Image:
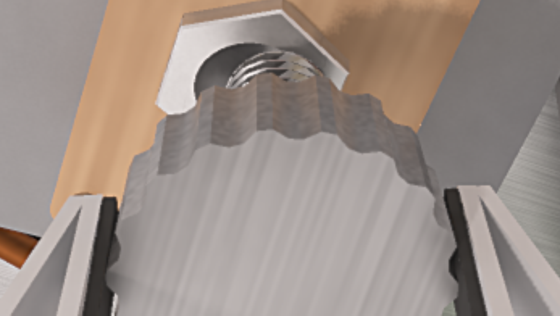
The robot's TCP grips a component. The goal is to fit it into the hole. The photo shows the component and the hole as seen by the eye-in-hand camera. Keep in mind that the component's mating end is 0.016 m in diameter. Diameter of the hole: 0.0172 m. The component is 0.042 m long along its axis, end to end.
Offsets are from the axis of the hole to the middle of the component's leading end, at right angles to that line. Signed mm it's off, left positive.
-3.9 mm

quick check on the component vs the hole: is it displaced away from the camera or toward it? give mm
toward the camera, 1.4 mm

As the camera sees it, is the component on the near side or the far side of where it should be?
the near side

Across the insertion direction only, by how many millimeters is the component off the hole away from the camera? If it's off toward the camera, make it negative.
-1.4 mm

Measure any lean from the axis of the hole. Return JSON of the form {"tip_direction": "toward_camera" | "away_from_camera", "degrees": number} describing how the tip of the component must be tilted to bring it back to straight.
{"tip_direction": "toward_camera", "degrees": 9}

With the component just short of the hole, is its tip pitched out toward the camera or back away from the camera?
Back away from the camera

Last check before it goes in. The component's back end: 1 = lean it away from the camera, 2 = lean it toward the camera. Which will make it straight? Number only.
1

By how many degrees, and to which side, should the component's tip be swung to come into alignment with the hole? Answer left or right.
3 degrees, right
